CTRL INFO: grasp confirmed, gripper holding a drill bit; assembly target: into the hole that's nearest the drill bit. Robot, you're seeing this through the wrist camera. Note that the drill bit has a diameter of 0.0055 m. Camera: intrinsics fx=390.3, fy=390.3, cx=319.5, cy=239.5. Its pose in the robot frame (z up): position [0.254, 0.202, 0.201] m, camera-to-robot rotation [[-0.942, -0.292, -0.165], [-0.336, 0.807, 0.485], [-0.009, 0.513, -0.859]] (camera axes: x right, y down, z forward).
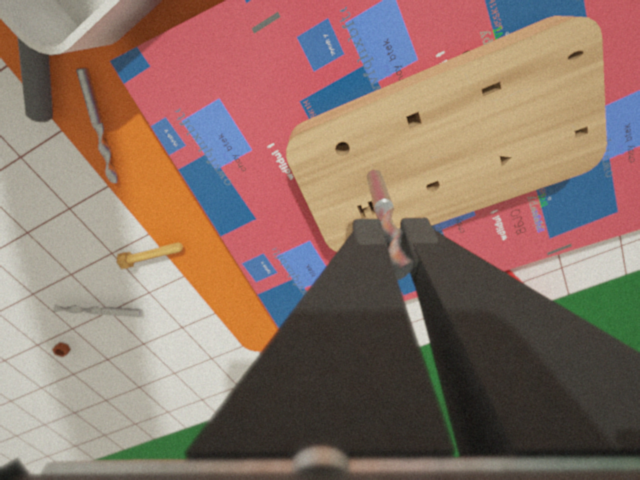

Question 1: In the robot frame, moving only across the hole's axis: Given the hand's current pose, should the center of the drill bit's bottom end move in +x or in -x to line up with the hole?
+x
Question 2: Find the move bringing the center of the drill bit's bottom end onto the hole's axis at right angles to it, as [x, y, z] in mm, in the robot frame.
[8.1, 5.1, 0.0]
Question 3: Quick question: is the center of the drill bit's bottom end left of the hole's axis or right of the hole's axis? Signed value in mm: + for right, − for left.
10
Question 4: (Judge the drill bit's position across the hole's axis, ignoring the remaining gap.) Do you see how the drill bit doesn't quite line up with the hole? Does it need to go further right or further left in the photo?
It needs to go further left.
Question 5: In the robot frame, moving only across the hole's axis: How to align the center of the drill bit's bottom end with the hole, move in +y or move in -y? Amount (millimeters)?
5 mm +y
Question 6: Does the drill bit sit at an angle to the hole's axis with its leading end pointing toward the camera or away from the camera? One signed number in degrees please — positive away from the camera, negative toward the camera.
1
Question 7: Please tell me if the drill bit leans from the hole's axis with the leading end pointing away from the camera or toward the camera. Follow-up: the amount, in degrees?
1 deg away
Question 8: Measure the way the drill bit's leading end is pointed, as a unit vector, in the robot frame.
[-0.01, 0.02, -1.00]
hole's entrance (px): (342, 148)
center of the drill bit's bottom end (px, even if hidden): (374, 176)
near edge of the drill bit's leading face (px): (373, 170)
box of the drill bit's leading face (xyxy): [367, 170, 380, 182]
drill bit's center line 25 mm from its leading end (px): (383, 207)
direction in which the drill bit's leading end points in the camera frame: [0.01, -0.50, 0.87]
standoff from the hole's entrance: 37 mm
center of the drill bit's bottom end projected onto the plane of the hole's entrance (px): (364, 144)
